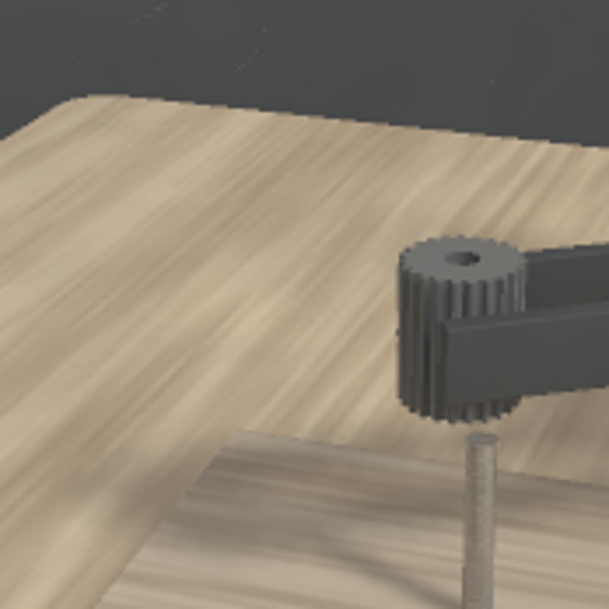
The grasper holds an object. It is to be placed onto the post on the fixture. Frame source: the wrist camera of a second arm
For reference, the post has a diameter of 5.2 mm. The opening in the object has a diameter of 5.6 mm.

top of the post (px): [482, 438]
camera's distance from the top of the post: 31.0 cm
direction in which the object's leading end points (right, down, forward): [0.02, 0.92, 0.39]
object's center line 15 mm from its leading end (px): [461, 310]
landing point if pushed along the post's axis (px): [458, 442]
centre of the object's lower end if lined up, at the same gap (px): [483, 392]
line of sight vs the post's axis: 62°
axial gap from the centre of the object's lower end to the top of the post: 8.4 mm
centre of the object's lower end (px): [459, 396]
